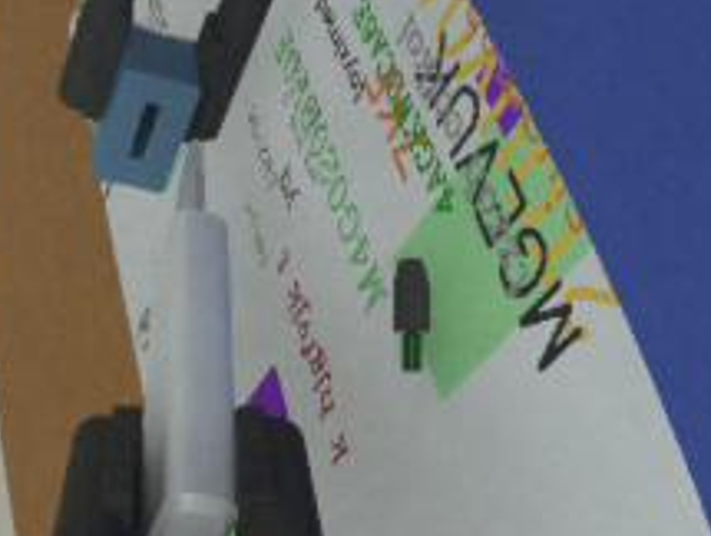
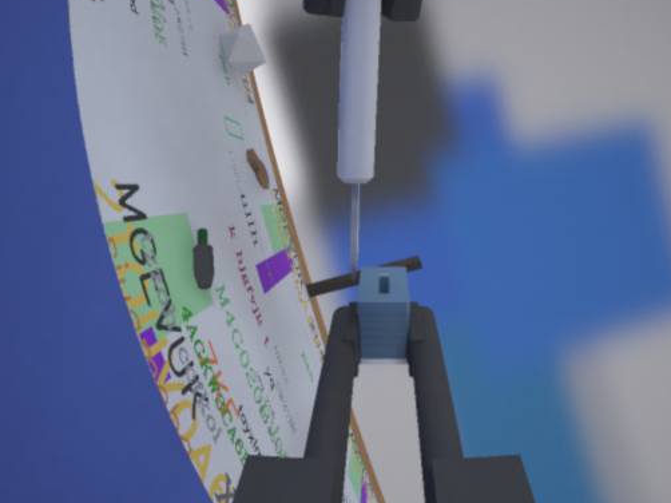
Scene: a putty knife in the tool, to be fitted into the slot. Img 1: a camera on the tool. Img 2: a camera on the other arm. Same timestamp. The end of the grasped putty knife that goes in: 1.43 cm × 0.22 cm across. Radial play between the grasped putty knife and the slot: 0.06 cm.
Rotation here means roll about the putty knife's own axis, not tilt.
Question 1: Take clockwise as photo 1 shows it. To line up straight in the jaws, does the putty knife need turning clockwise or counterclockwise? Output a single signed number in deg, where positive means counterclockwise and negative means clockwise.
17
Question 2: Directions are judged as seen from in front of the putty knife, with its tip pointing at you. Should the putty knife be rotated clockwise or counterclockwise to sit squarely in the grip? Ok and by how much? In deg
17 degrees clockwise
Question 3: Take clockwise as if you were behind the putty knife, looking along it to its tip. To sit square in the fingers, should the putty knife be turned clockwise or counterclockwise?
counterclockwise
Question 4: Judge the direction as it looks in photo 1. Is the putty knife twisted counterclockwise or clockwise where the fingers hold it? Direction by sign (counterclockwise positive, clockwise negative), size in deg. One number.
-17
